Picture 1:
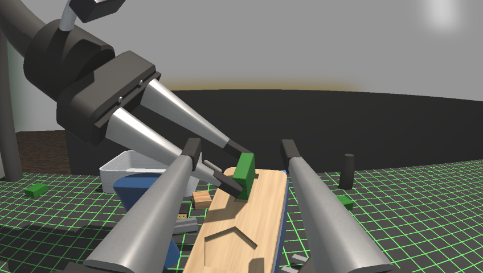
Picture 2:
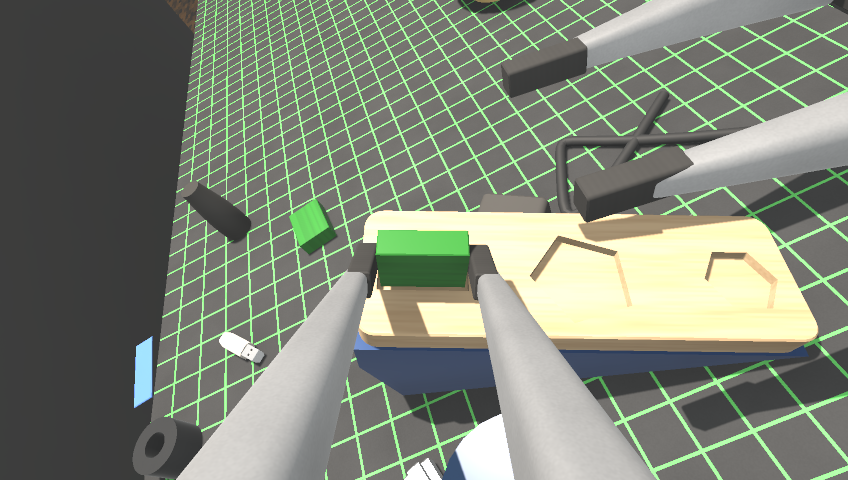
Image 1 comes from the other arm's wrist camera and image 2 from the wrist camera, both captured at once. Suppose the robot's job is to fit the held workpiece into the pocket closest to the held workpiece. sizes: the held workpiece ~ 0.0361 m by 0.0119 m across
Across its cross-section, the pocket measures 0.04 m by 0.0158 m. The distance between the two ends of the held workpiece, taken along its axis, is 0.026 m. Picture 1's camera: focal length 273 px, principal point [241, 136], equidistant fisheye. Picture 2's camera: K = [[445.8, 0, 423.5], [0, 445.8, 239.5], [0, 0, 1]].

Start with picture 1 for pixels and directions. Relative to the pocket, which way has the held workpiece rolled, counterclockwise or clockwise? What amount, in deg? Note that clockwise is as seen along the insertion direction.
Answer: 0 degrees
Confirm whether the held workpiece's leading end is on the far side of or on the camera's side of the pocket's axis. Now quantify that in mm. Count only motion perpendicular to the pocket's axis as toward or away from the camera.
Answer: Far side, 0.3 mm
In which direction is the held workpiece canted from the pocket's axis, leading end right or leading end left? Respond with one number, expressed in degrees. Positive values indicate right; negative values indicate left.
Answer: 0
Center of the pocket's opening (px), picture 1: [247, 187]
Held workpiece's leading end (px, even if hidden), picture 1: [245, 186]
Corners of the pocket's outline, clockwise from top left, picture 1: [243, 172], [259, 173], [251, 203], [233, 201]
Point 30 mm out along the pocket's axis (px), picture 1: [244, 162]
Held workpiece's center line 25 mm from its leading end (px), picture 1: [243, 165]
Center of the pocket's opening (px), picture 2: [422, 274]
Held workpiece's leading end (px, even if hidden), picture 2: [422, 275]
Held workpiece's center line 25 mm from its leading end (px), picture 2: [422, 243]
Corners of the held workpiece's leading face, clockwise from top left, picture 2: [383, 264], [462, 264], [463, 286], [382, 285]
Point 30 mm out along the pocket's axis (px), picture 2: [423, 235]
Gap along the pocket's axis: 1.2 mm
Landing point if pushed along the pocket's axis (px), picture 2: [422, 276]
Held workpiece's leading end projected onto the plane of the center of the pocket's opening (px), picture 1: [246, 187]
